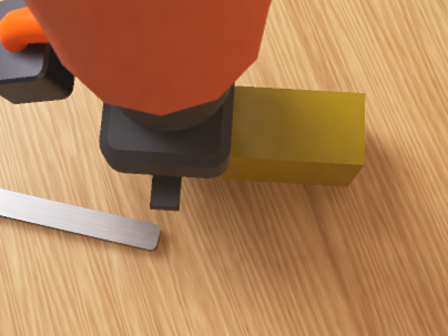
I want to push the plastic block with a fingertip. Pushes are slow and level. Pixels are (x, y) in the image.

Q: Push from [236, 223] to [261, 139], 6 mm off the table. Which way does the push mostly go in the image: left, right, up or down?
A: up

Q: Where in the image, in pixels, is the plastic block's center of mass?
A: [290, 138]

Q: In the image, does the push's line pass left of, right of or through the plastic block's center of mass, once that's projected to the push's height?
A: Left of it

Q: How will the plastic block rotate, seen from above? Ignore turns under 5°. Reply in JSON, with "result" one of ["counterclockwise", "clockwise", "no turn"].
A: {"result": "clockwise"}
